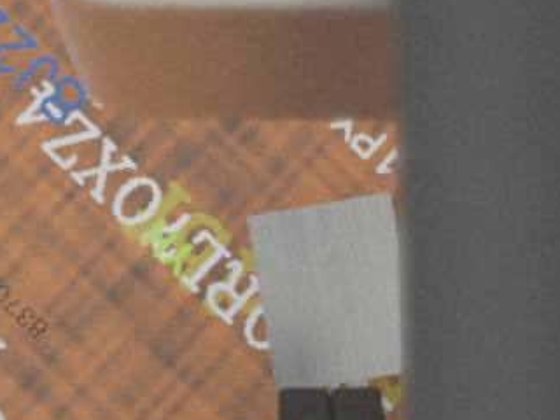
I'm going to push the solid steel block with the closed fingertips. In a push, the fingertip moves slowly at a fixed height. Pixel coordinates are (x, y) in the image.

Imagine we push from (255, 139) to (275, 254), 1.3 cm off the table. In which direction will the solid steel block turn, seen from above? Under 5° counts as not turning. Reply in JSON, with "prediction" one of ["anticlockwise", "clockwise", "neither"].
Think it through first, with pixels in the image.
In the image, it goes mostly down.
The center of mass is at (330, 291).
The push's line passes left of the center of mass.
Pushing down, left of the center of mass, turns it counterclockwise.
Answer: {"prediction": "anticlockwise"}
